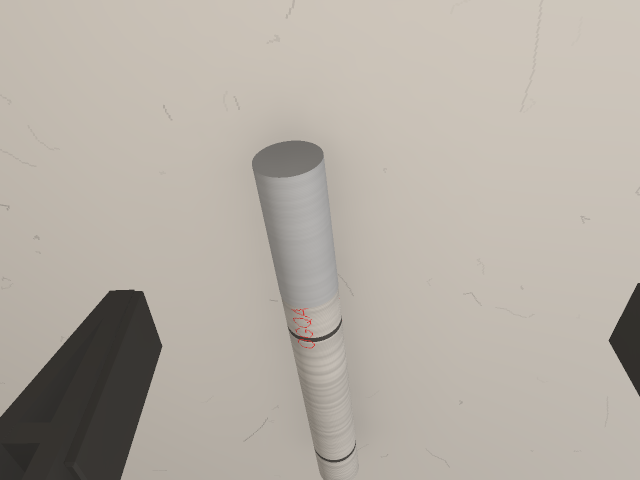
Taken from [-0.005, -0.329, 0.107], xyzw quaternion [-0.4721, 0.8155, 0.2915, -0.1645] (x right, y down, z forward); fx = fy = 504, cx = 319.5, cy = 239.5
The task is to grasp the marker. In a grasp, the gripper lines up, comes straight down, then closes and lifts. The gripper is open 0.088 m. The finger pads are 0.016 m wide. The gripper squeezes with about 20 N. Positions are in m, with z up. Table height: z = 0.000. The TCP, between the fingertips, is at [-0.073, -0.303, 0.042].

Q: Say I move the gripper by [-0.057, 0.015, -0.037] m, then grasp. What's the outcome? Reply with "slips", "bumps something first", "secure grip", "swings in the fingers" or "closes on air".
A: secure grip

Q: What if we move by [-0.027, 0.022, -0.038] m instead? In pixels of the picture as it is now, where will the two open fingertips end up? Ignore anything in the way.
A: [192, 302] and [496, 297]
